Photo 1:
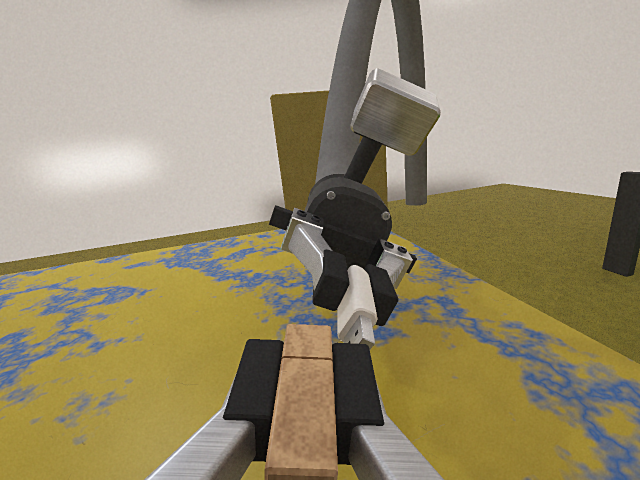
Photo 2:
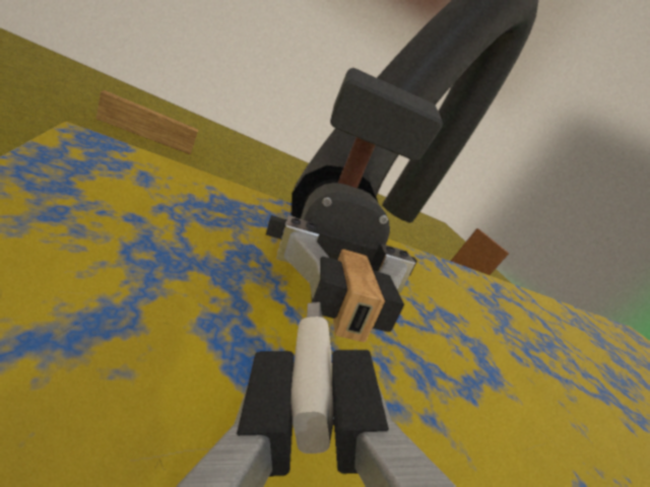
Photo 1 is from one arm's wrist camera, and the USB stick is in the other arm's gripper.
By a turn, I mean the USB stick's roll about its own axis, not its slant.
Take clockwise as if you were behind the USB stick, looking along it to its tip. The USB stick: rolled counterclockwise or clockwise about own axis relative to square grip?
Counterclockwise
